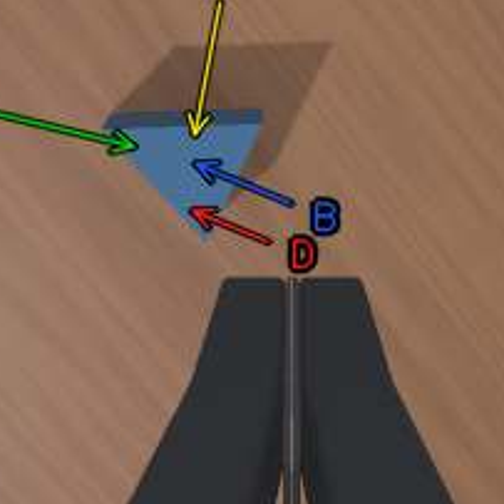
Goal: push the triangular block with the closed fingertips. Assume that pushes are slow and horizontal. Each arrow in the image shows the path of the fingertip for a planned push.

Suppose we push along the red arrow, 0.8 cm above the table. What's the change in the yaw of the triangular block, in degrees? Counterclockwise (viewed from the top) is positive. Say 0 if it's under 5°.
-36
